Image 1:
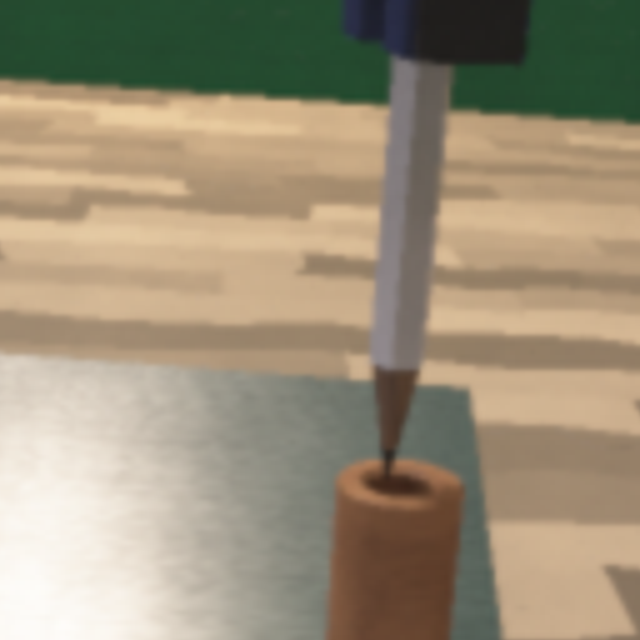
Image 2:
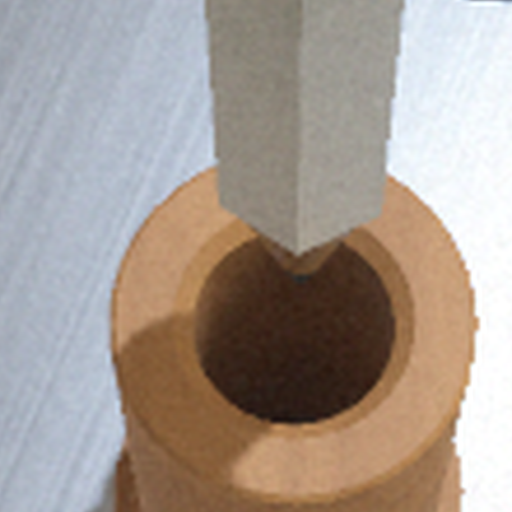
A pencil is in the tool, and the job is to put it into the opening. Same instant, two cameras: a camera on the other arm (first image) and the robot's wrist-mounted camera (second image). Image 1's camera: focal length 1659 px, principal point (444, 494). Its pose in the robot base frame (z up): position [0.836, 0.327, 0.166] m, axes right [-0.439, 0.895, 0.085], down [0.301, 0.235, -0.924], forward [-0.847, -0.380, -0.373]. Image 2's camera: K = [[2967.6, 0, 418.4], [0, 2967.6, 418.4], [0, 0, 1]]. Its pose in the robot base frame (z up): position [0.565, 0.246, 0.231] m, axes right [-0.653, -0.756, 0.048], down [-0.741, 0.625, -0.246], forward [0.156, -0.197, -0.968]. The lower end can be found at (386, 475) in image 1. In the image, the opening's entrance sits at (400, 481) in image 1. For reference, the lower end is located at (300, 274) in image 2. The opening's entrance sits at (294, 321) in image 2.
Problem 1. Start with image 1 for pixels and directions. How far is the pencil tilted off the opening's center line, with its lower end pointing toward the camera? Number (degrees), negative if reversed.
0.1
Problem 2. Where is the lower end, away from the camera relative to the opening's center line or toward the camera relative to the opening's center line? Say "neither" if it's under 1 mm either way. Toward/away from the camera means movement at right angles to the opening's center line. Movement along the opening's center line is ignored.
neither
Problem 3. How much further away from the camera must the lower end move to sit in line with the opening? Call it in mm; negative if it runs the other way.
0.7
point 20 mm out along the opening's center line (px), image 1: (409, 369)
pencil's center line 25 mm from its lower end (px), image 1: (399, 332)
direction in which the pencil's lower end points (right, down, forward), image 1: [-0.10, 0.92, 0.37]
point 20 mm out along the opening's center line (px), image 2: (297, 215)
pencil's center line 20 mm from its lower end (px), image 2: (302, 165)
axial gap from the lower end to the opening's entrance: 1.2 mm
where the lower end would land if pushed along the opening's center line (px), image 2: (300, 281)
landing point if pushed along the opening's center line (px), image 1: (386, 482)
